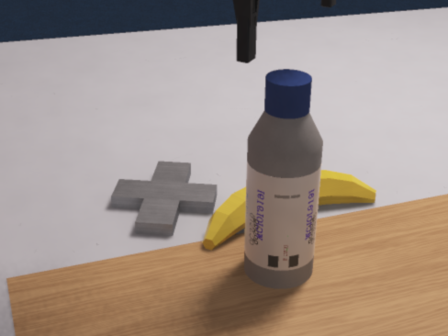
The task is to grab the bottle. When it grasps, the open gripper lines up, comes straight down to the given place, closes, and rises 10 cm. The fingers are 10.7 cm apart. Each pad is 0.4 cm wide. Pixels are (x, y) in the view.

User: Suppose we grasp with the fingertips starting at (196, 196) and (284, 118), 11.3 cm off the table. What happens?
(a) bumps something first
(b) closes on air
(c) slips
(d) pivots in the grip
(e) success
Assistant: a
